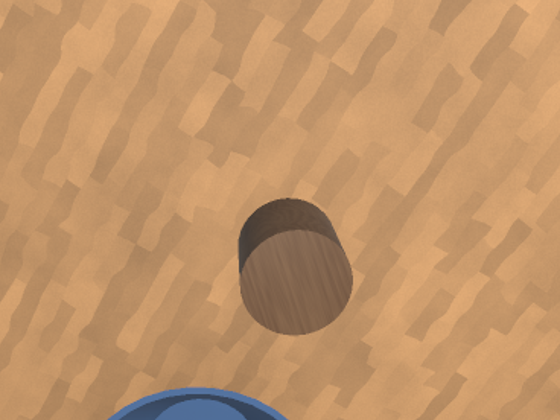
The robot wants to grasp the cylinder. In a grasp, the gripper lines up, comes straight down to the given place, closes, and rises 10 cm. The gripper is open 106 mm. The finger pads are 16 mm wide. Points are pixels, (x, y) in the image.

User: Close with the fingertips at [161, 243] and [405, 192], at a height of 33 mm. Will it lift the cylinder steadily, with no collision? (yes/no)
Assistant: no
